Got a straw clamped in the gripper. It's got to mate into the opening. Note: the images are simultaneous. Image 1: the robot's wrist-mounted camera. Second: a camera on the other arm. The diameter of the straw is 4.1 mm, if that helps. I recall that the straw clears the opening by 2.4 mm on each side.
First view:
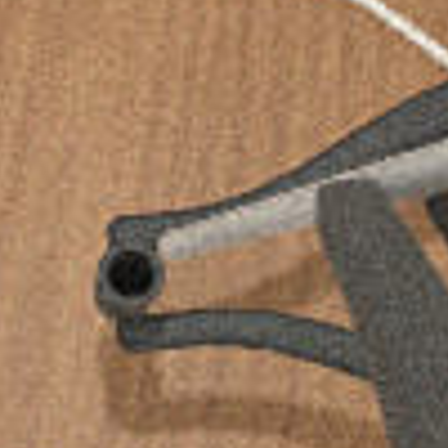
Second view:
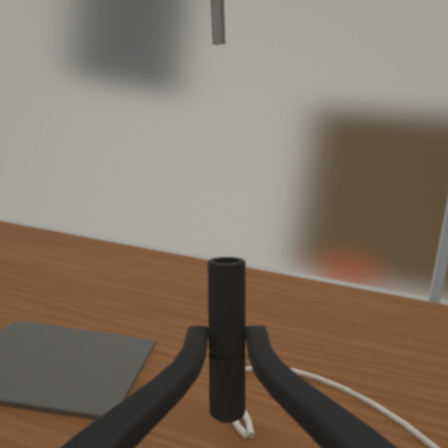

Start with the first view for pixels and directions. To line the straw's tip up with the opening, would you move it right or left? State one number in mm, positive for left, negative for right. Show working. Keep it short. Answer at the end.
Leading end at [173, 246], opening at [131, 274]
Gap along the axis ≈ 68.1 mm
Pushed straight in, it lands at [149, 283]
Its miss has a component of 17.8 px right
Scale that way ≈ 5.48 px/mm
Offset = 17.8 / 5.48 = 3.2 mm
Final answer: 3.2
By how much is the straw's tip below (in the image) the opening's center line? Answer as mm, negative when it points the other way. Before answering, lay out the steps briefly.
Leading end at [173, 246], opening at [131, 274]
Gap along the axis ≈ 68.1 mm
Pushed straight in, it lands at [149, 283]
Its miss has a component of 8.9 px toward the bottom of the picture
Scale that way ≈ 5.47 px/mm
Offset = 8.9 / 5.47 = 1.6 mm
Final answer: 1.6
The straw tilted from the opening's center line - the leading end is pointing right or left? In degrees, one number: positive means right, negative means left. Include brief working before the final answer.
Leading end at [173, 246]
50 mm back along its center line: [312, 205]
If it were straight, that would be at [204, 198]
The difference has a component of 109.6 px right
At about 9.5 px/mm, that's 109.6 / 9.5 = 11.5 mm
Its tail end leans asin(11.5 / 50) = 13° that way, so its leading end points left
Final answer: -13
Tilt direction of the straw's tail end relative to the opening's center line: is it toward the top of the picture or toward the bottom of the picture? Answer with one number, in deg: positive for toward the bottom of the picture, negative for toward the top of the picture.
1
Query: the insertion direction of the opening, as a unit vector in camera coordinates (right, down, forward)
[-0.04, 0.11, 0.99]
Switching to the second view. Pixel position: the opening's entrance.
[226, 260]
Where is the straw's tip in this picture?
[219, 44]
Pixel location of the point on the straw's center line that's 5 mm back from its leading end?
[218, 26]
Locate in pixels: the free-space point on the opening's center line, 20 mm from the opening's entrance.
[226, 200]
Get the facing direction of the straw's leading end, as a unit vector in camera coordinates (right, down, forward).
[0.04, 0.94, 0.35]
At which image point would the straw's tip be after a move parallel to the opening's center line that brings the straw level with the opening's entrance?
[220, 262]
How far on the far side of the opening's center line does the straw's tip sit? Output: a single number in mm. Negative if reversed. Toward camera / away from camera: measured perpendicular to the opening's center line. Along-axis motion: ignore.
-3.0
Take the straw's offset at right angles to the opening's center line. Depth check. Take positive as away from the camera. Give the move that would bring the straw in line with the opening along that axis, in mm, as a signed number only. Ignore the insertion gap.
+3.0
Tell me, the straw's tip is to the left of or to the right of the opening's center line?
Left
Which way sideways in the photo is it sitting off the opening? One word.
left
